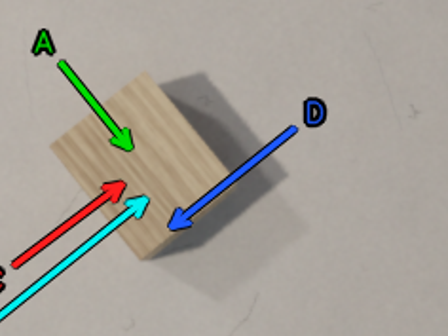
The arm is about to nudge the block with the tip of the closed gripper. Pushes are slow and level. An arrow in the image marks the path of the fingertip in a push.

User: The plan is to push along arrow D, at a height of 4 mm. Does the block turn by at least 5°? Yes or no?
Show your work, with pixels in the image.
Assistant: The push goes from (293, 129) to (172, 226).
In the image, it goes mostly left.
The center of mass is at (146, 168).
The push's line passes below the center of mass.
Pushing left, below the center of mass, turns it clockwise.
Answer: Yes
